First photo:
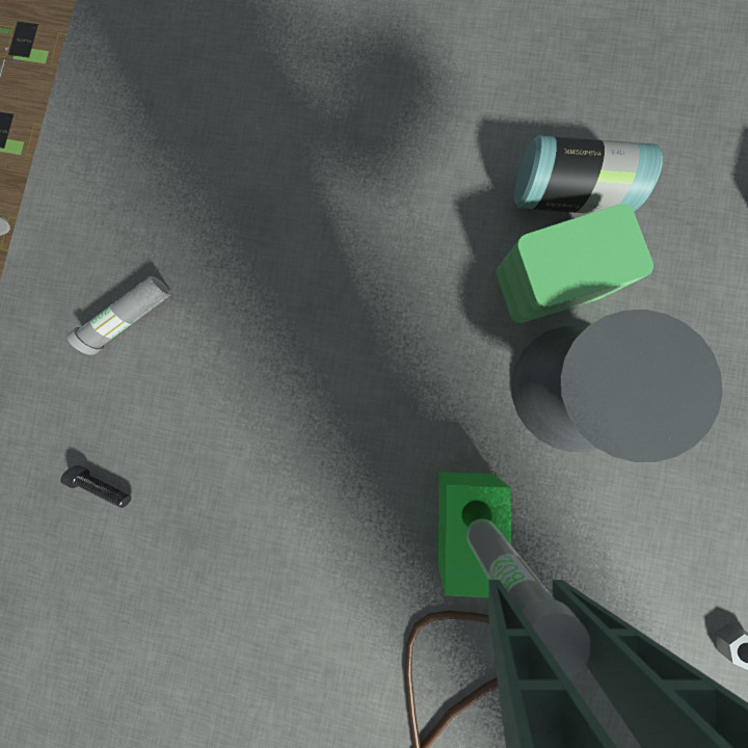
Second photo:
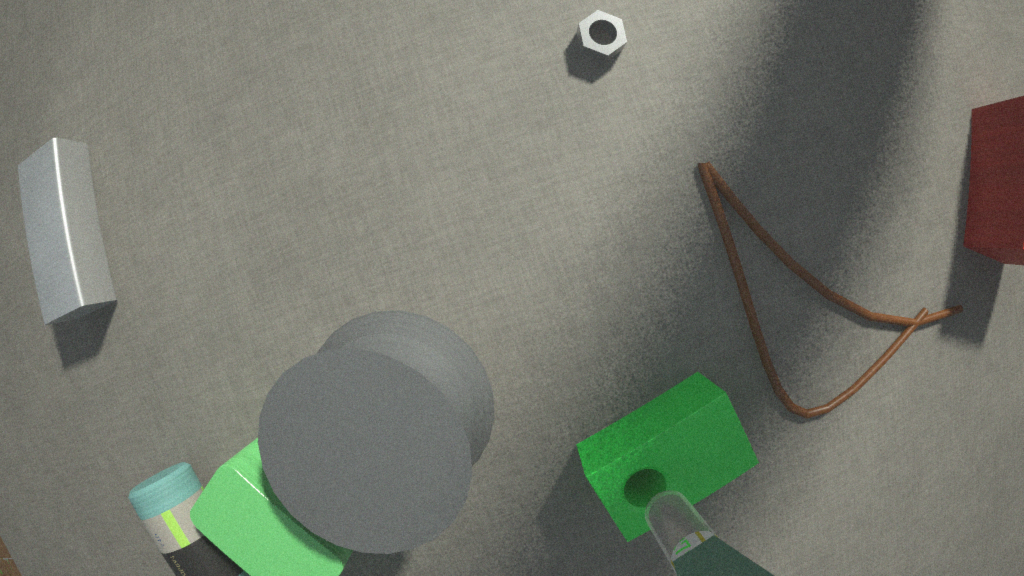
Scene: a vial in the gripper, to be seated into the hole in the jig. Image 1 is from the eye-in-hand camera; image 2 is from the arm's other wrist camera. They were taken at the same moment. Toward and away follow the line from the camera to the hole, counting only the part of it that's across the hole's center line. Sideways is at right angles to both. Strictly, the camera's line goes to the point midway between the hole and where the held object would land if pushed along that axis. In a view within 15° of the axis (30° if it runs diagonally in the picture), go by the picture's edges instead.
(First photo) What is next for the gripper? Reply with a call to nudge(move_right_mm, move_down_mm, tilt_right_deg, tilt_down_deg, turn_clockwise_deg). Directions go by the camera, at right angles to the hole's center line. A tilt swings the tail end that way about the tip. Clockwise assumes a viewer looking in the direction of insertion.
nudge(1.8, -2.6, -4, -3, 0)
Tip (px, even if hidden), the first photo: [481, 533]
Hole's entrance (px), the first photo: [477, 516]
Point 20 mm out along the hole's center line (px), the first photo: [489, 533]
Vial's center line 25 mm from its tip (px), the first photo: [503, 565]
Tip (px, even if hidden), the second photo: [666, 510]
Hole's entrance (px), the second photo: [646, 490]
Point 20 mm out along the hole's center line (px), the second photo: [661, 519]
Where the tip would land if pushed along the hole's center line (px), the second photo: [655, 490]
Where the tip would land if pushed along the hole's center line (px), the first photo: [474, 521]
